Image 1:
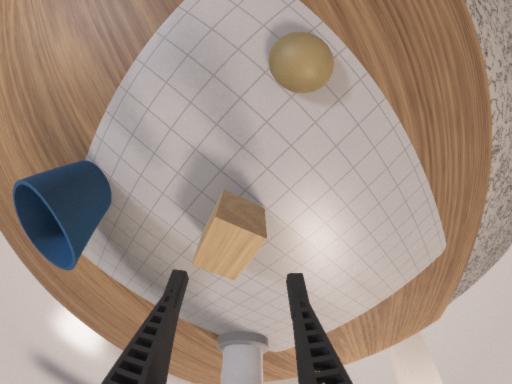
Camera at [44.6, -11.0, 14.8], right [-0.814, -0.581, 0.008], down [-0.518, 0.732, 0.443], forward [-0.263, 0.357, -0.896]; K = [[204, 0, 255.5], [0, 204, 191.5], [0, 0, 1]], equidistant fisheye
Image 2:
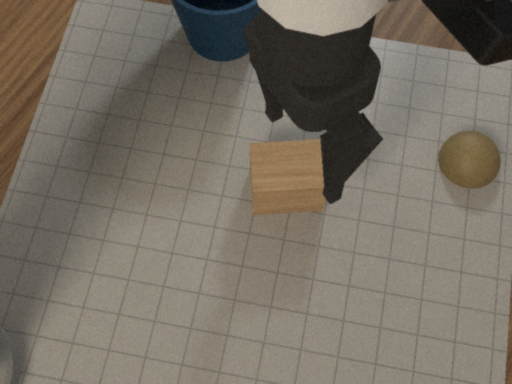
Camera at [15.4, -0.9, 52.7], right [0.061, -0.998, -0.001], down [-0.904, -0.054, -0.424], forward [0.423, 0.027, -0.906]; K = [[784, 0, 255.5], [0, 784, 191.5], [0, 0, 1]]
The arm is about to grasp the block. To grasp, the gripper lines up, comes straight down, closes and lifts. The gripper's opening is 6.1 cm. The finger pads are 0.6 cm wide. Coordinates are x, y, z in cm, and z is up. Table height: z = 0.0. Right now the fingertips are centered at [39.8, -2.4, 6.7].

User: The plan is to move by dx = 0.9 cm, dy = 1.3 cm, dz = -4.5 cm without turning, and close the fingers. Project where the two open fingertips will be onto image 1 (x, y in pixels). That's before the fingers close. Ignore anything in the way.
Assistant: [185, 237] and [260, 239]

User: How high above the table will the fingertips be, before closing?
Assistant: 2.2 cm

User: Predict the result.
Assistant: It's held firmly, and lifts cleanly.

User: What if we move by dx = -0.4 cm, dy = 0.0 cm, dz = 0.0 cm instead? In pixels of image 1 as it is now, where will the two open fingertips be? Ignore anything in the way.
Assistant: [193, 277] and [290, 279]

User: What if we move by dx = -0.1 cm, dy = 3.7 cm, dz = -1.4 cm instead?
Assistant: [176, 284] and [253, 289]

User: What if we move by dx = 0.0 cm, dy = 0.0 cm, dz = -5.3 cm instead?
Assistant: [204, 226] and [278, 227]

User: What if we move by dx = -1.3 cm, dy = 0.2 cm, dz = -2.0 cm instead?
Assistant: [210, 264] and [295, 264]
